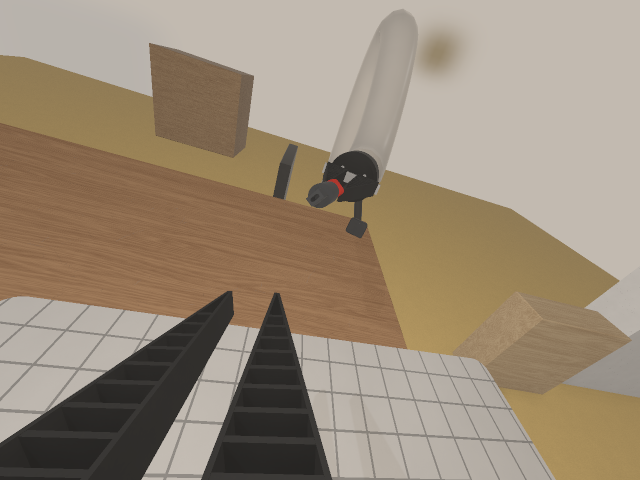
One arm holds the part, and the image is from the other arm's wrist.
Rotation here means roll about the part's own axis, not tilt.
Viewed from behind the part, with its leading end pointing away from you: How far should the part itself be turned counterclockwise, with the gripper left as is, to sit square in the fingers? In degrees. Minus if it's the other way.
-31
